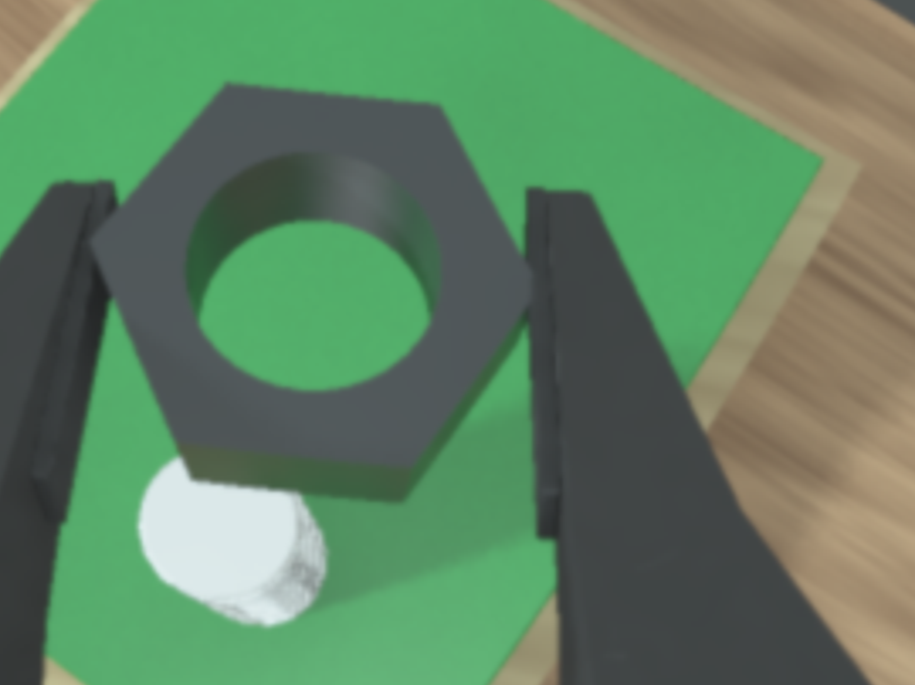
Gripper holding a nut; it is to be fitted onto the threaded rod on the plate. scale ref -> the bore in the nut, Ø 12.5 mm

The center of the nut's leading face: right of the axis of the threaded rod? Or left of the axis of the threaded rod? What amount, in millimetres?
9 mm right

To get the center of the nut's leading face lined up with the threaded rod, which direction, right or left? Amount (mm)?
9 mm left

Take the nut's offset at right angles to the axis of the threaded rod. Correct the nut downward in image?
Yes

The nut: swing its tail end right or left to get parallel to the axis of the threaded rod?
Left
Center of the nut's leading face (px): (314, 326)
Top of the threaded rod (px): (219, 521)
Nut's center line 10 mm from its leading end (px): (313, 269)
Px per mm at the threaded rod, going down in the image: 13.4

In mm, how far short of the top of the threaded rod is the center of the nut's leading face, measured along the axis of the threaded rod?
Hard to tell from nearly end-on: about 28 to 41 mm. A look from the side would settle it.
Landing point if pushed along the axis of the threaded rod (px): (344, 428)
